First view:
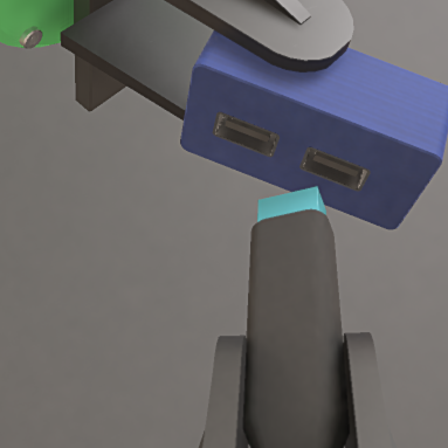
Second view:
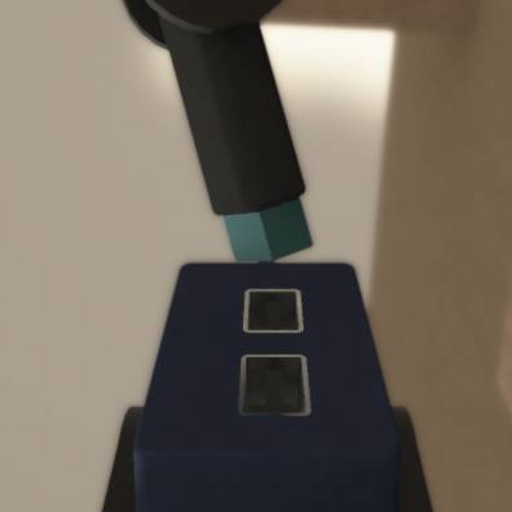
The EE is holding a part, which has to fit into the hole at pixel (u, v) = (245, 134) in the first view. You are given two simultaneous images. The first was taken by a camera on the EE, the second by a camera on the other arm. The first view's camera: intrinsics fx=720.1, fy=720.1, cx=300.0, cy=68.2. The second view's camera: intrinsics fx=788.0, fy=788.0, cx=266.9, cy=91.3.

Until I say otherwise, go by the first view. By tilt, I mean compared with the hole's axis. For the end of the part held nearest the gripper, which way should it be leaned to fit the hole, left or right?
left
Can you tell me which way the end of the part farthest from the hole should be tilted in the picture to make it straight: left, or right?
Left
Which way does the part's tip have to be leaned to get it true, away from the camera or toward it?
Toward
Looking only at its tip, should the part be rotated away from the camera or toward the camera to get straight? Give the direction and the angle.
Toward the camera, 17°
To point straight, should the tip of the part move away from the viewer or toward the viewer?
toward
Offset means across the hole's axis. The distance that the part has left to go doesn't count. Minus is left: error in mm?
12.1 mm
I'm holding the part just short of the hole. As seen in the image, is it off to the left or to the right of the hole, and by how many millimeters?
To the right, 12.1 mm
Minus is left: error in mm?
12.1 mm
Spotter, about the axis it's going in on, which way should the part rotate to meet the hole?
Clockwise
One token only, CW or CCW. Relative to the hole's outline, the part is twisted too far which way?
CCW
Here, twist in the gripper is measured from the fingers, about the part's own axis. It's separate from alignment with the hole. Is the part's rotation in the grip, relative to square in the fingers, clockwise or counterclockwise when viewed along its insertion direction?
Counterclockwise
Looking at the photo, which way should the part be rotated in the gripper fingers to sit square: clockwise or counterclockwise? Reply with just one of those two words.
clockwise
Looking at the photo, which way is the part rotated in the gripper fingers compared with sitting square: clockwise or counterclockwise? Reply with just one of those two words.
counterclockwise
